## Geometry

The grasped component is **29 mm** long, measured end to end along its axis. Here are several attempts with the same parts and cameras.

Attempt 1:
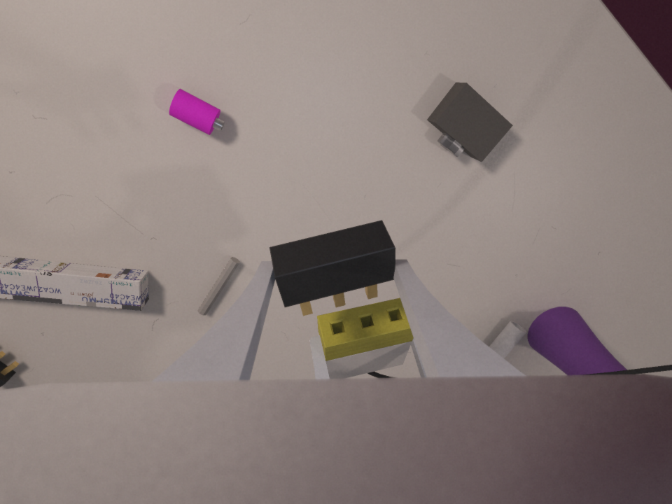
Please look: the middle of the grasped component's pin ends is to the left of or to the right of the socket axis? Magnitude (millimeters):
11.1 mm left

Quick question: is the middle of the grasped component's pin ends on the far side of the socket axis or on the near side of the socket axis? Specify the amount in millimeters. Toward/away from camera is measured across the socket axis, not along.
3.6 mm to the near side

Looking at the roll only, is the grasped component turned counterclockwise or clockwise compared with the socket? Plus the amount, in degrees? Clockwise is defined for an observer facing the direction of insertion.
0.0 degrees

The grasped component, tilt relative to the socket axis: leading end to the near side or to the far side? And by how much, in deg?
5.7 degrees to the near side

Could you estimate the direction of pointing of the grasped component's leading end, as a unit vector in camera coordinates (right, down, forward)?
[0.10, 0.66, 0.75]

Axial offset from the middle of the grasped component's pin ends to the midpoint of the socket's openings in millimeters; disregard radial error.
19.2 mm

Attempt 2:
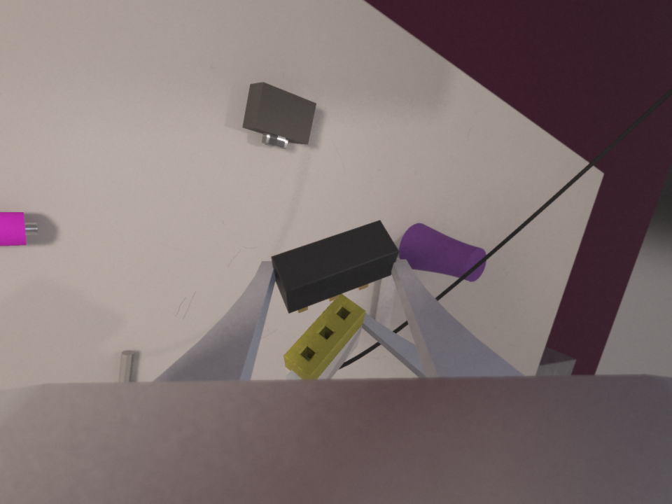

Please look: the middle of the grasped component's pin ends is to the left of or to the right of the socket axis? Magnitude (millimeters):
1.3 mm right

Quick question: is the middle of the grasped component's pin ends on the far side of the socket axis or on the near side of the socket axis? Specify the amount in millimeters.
1.5 mm to the far side

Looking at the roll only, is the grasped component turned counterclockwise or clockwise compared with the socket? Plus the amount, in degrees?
27.7 degrees clockwise

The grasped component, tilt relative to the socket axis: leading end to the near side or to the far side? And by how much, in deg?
2.2 degrees to the far side

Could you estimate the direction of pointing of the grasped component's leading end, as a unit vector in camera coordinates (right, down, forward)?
[-0.04, 0.51, 0.86]

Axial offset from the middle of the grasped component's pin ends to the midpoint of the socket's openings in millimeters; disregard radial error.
30.0 mm

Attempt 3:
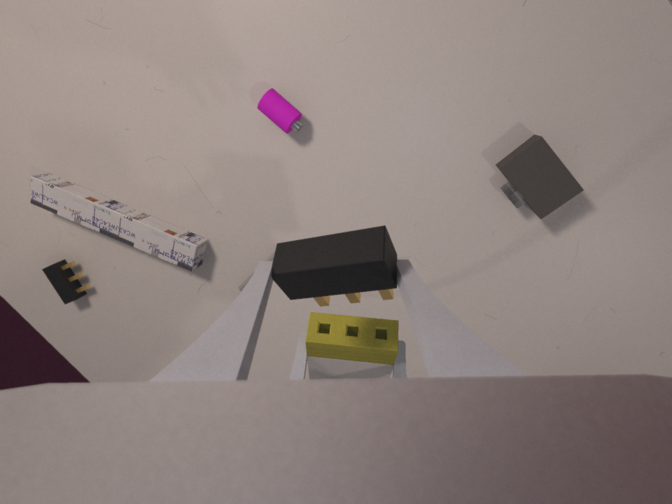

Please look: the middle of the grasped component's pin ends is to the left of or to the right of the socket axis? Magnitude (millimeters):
0.0 mm

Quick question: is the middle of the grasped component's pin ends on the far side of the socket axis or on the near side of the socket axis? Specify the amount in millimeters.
2.4 mm to the near side

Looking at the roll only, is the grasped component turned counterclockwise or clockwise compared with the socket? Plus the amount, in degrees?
0.0 degrees

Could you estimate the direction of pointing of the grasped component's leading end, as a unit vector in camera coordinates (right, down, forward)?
[0.36, 0.57, 0.74]

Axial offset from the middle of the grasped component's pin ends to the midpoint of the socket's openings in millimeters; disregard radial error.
28.7 mm

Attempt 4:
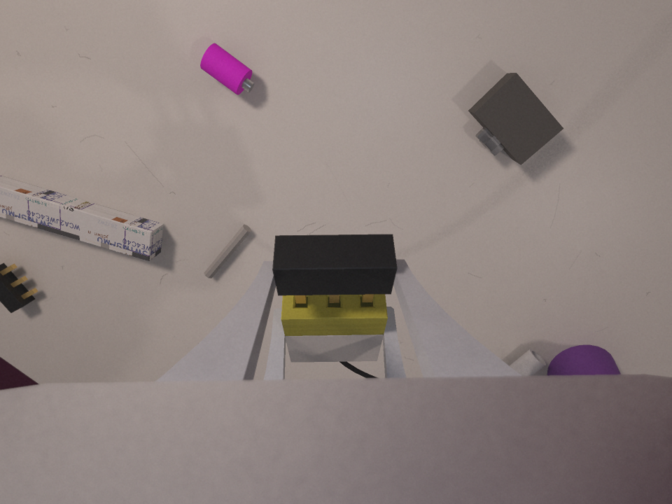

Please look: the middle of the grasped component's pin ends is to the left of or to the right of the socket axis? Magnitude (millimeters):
0.0 mm

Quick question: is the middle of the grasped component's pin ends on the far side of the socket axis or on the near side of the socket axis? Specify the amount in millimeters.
0.0 mm

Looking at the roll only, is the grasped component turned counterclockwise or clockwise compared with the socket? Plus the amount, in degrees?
0.0 degrees

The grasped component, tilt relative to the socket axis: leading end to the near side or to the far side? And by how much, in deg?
0.0 degrees

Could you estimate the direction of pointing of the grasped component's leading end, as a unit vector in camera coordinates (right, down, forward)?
[0.00, 0.57, 0.82]

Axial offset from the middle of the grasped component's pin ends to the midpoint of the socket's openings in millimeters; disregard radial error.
1.6 mm
